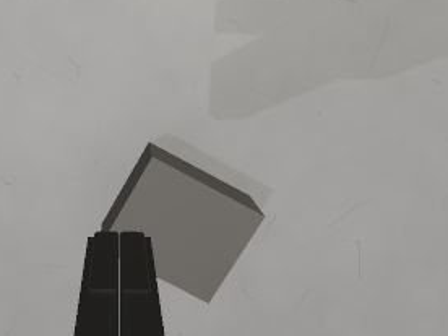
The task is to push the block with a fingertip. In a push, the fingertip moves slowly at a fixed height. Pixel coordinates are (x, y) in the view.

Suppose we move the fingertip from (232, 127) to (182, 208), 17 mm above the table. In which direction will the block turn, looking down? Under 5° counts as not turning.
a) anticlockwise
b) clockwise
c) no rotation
c

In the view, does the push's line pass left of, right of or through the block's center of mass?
Through it
